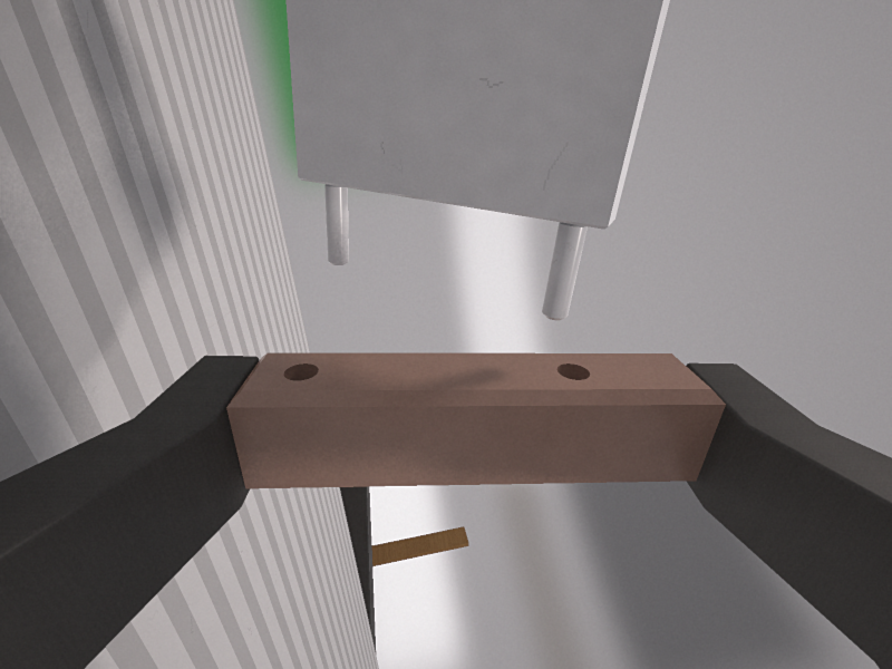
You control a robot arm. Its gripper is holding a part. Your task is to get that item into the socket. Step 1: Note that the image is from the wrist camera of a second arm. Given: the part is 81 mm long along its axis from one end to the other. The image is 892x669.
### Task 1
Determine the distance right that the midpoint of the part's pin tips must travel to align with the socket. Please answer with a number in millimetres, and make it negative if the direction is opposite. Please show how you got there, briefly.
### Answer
Leading end at (434, 287), socket at (440, 371)
Gap along the axis ≈ 9.3 mm
Pushed straight in, it lands at (433, 333)
Its miss has a component of 7.1 px left
Scale that way ≈ 5.71 px/mm
Offset = 7.1 / 5.71 = 1.2 mm
Answer: +1.2

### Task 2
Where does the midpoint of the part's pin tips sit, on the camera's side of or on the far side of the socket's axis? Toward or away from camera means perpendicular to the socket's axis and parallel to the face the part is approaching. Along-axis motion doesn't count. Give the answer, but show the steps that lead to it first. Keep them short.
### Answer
Leading end at (434, 287), socket at (440, 371)
Gap along the axis ≈ 9.3 mm
Pushed straight in, it lands at (433, 333)
Its miss has a component of 37.5 px away from the camera
Scale that way ≈ 2.68 px/mm
Offset = 37.5 / 2.68 = 14.0 mm
Answer: far side

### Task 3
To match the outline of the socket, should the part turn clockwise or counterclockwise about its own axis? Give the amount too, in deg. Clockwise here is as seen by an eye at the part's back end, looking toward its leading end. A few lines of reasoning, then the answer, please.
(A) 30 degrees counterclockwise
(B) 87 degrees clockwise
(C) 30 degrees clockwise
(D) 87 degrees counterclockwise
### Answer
Across its leading end, its midline runs from (330, 261) to (566, 319)
Matched to the socket, that would run from (299, 279) to (563, 294)
So it's rolled about 30° clockwise
Answer: A

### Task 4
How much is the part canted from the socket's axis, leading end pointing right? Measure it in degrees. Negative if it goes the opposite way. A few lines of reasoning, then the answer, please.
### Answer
Leading end at (434, 287)
30 mm back along its center line: (448, 97)
If it were straight, that would be at (438, 97)
The difference has a component of 9.9 px right
At about 6.68 px/mm, that's 9.9 / 6.68 = 1.5 mm
Its back end leans asin(1.5 / 30) = 3° that way, so its leading end points left
Answer: -3
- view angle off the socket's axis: 59 degrees
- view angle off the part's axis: 71 degrees
